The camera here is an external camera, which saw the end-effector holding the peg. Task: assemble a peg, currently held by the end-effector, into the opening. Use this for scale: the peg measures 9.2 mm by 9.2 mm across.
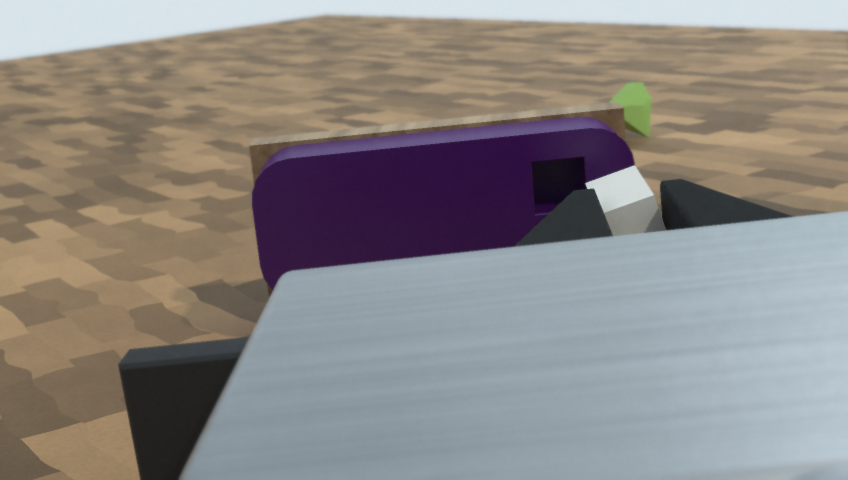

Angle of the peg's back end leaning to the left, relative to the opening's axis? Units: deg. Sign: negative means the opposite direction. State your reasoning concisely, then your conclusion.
Tip at [618, 198]
20 mm back along its center line: [631, 223]
If it were straight, that would be at [639, 224]
The difference has a component of 8.3 px to the left
At about 6.1 px/mm, that's 8.3 / 6.1 = 1.4 mm
Its back end leans asin(1.4 / 20) = 4° that way, so its tip points to the right
So: +4
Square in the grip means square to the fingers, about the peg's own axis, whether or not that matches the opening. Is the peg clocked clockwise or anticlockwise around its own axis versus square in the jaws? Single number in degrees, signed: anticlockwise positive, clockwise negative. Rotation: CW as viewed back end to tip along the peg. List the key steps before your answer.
Across its tip, its midline runs from [593, 206] to [643, 189]
Square in the fingers, that would run from [592, 200] to [644, 195]
So it's rolled about 14° anticlockwise
So: +14
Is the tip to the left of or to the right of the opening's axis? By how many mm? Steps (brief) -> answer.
Tip at [618, 198], opening at [559, 186]
Gap along the axis ≈ 9.9 mm
Pushed straight in, it lands at [609, 186]
Its miss has a component of 49.6 px to the right
Scale that way ≈ 5.37 px/mm
Offset = 49.6 / 5.37 = 9.2 mm
So: Right, 9.2 mm
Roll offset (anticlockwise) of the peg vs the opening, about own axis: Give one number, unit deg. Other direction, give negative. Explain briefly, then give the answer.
Across its tip, its midline runs from [593, 206] to [643, 189]
Matched to the opening, that would run from [592, 200] to [644, 195]
So it's rolled about 15° anticlockwise
So: +15
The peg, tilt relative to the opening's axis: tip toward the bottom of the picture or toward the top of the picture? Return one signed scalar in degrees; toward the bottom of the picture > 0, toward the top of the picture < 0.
0
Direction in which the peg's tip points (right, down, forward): [0.04, -0.24, 0.97]
